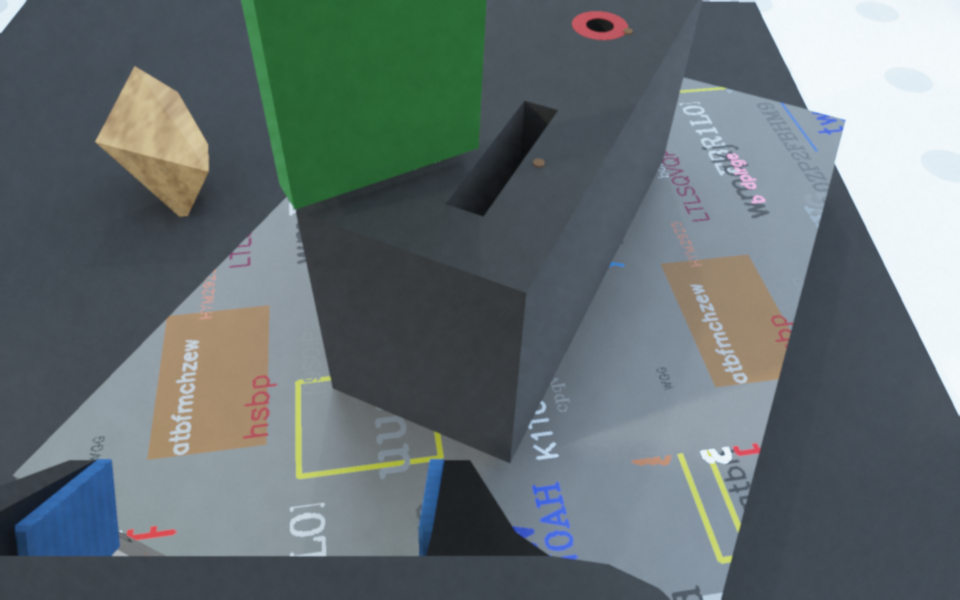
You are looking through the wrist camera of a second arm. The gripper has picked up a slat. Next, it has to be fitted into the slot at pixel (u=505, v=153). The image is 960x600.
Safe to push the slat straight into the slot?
Not yet. Tilt the slat's rear end 2° away from the camera, pivoting on its tip. Roll it 35° counterclockwise, as seen from its rear end. Shift the slat 21 mm right and 8 mm away from the camera. Then slide it straight in.
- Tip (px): (382, 166)
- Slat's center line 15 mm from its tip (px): (376, 89)
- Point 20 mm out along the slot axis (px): (511, 50)
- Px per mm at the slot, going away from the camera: 3.6
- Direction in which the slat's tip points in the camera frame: [-0.04, 0.63, 0.77]
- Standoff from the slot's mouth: 4 mm
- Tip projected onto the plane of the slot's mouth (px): (383, 184)
